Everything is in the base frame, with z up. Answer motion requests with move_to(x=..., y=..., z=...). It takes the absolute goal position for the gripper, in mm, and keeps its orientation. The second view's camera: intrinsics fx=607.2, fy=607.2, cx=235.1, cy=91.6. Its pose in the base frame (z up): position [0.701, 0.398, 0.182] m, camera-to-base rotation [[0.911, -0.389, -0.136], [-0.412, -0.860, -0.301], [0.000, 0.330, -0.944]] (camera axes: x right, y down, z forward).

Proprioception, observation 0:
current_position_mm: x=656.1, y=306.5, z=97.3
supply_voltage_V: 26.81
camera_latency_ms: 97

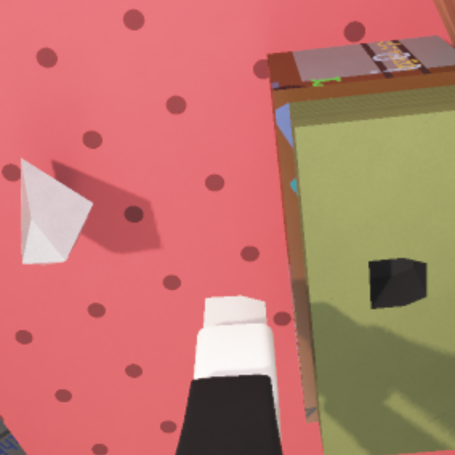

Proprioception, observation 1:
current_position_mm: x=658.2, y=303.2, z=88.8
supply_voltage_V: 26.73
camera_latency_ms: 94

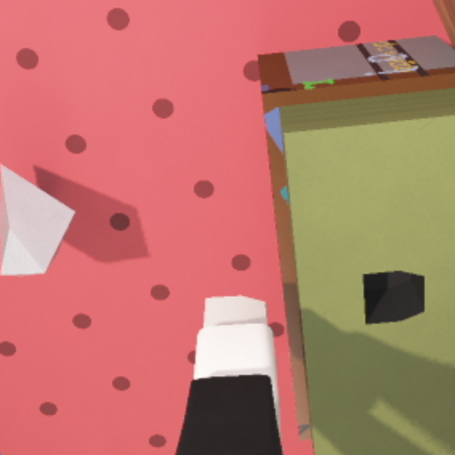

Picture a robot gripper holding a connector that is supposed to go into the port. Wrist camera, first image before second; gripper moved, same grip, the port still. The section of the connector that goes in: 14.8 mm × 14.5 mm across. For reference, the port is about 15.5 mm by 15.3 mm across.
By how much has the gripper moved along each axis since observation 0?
x=2.1, y=-3.3, z=-8.5
